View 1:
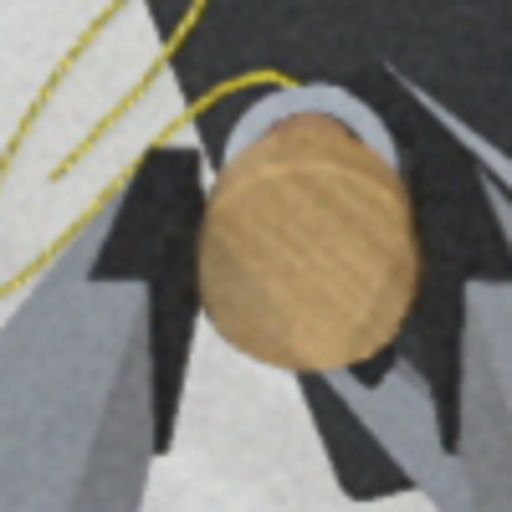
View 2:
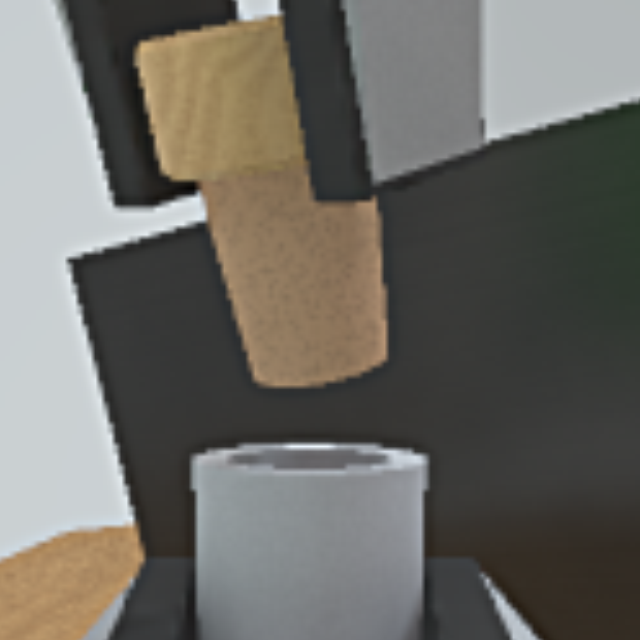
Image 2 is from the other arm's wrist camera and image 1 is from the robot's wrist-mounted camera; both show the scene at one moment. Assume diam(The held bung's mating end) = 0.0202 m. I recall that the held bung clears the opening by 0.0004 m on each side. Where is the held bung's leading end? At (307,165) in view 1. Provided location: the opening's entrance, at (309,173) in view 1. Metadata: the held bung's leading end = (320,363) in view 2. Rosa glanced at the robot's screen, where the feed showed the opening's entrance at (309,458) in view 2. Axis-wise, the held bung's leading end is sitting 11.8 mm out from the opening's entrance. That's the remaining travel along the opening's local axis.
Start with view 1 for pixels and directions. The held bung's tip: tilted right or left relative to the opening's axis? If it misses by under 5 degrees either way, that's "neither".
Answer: neither
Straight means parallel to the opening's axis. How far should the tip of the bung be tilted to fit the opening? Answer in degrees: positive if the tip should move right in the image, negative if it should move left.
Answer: +3°
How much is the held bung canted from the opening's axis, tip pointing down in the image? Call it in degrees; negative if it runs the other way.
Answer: -17
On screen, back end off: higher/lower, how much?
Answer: Lower, 17°
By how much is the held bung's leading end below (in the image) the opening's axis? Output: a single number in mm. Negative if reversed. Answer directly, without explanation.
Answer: -2
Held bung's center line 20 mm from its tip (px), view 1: (306,212)
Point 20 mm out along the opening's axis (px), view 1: (303,179)
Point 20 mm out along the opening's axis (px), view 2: (309,296)
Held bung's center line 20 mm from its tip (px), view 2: (291,201)
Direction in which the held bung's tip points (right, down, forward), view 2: [0.18, 0.89, 0.42]
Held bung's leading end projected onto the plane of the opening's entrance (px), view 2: (320,456)
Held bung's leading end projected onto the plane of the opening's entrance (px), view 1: (310,162)
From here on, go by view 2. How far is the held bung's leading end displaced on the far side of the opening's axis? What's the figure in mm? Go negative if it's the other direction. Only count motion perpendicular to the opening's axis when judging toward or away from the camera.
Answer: +1
